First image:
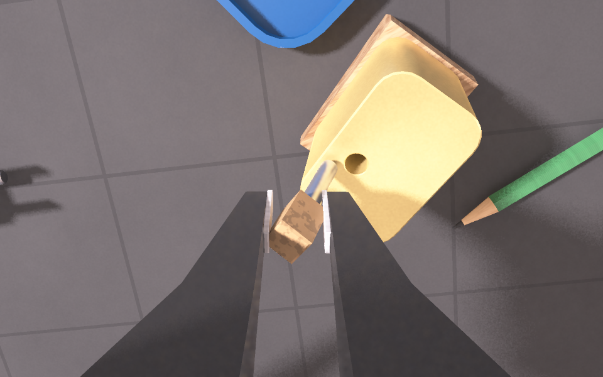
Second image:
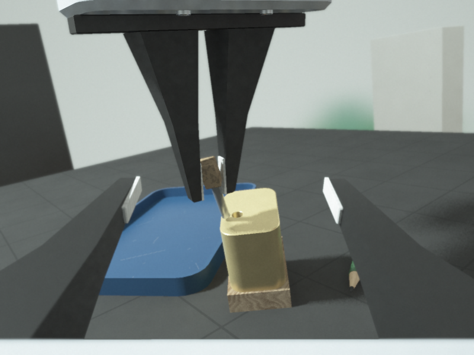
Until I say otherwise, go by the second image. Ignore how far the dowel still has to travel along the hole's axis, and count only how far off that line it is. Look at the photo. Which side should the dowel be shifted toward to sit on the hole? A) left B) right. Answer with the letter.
B
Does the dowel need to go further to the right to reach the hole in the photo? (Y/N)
Y
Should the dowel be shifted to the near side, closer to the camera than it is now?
No
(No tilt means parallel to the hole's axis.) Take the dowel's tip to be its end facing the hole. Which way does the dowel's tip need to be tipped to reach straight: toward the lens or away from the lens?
Toward the lens, by 6.2°.
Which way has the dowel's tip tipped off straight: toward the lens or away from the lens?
Away from the lens, by 6.2°.
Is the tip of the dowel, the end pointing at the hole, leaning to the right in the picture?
Yes
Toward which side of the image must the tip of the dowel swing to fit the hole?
Left
